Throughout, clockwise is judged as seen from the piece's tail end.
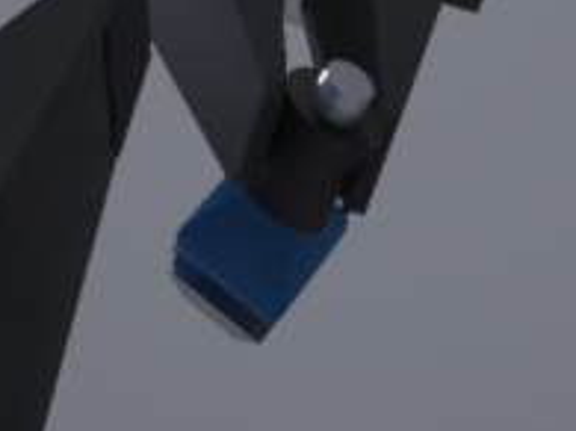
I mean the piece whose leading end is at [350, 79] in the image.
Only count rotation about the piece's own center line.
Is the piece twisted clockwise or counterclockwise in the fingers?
Counterclockwise
